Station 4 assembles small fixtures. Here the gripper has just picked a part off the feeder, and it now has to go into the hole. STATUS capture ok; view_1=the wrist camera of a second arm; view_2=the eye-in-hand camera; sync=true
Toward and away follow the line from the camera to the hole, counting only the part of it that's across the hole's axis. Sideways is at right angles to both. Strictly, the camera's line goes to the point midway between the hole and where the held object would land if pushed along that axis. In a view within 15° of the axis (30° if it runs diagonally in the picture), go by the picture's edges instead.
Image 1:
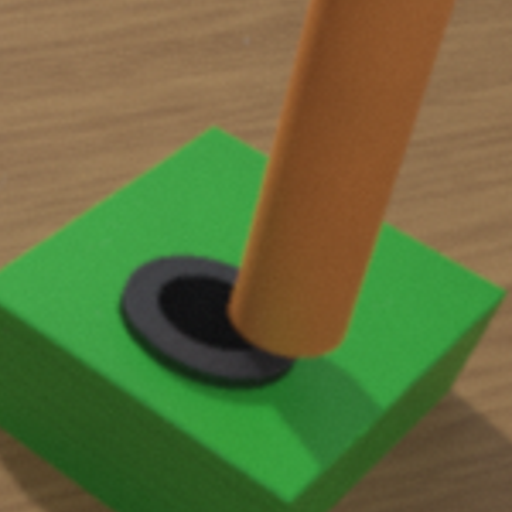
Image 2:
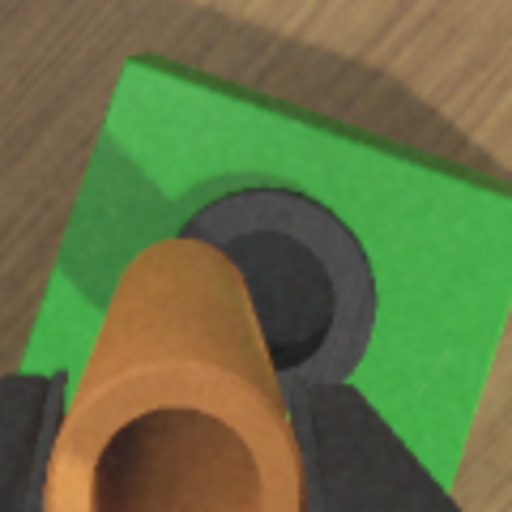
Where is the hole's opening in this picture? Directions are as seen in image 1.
[213, 311]
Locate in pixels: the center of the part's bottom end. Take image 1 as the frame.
[288, 318]
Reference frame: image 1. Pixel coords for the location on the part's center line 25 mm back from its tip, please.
[322, 199]
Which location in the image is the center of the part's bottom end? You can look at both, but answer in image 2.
[181, 307]
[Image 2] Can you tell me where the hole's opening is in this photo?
[265, 301]
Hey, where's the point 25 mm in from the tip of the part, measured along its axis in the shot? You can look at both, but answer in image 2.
[180, 327]
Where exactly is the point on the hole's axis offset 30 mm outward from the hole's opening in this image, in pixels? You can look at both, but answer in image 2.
[244, 340]
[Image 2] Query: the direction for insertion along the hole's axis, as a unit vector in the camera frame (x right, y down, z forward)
[0.13, 0.11, 0.99]
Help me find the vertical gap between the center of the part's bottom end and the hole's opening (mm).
4 mm
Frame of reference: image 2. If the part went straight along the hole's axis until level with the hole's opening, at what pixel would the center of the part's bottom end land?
[185, 302]
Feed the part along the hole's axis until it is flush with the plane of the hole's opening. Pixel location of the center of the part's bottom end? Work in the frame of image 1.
[279, 335]
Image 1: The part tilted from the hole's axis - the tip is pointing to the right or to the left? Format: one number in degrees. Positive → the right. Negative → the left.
+7
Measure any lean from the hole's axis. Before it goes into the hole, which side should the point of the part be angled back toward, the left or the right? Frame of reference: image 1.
It should be angled back toward the left.
